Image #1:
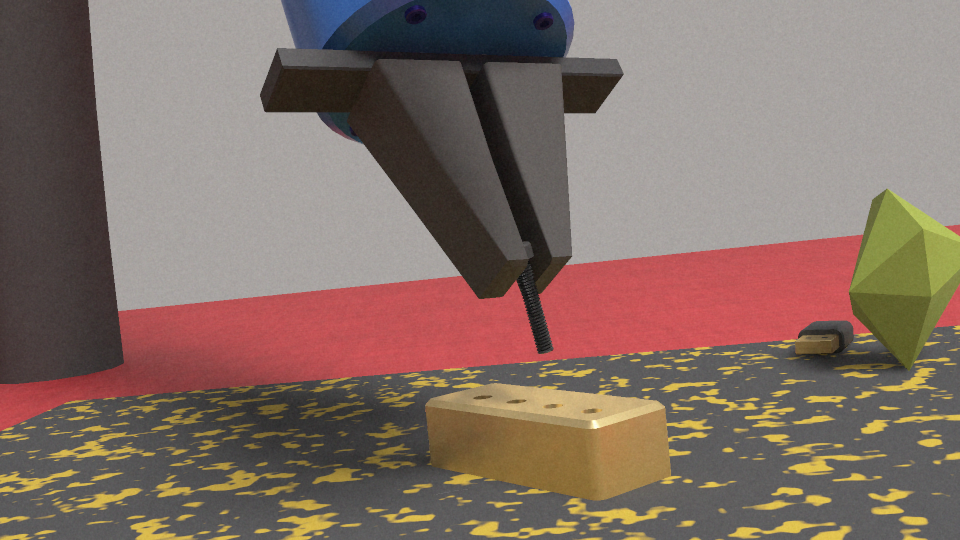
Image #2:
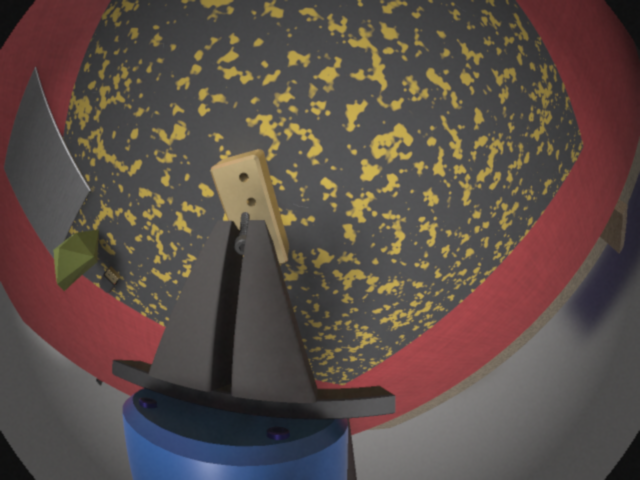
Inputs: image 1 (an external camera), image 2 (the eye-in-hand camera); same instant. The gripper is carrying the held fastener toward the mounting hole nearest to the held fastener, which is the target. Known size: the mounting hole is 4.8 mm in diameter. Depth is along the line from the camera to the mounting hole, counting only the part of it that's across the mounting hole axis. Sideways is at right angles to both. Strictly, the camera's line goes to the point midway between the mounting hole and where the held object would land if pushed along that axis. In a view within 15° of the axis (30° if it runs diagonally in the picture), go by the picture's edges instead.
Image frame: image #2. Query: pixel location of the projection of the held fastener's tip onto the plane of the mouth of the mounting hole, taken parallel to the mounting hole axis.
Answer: (251, 204)

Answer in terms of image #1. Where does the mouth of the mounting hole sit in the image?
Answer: (552, 406)

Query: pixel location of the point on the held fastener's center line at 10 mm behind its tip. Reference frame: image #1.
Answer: (534, 309)

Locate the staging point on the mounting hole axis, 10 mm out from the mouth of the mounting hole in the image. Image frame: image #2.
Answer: (246, 210)

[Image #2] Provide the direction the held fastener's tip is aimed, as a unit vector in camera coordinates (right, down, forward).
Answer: [-0.26, -0.51, 0.82]

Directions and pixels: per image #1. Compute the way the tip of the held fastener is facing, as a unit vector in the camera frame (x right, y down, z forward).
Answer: [0.26, 0.95, 0.17]

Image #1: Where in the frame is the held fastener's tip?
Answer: (545, 351)

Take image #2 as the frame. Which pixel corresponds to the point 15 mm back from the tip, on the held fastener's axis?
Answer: (244, 232)

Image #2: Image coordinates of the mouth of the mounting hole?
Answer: (251, 202)

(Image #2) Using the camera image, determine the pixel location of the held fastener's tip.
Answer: (245, 215)

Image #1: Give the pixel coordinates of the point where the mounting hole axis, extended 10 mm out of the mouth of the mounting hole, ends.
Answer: (548, 362)

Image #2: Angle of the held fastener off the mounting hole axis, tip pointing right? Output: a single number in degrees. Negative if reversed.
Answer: -9

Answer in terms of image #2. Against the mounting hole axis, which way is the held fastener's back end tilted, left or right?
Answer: right

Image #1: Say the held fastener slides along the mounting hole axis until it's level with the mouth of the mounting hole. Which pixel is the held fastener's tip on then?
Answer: (551, 405)
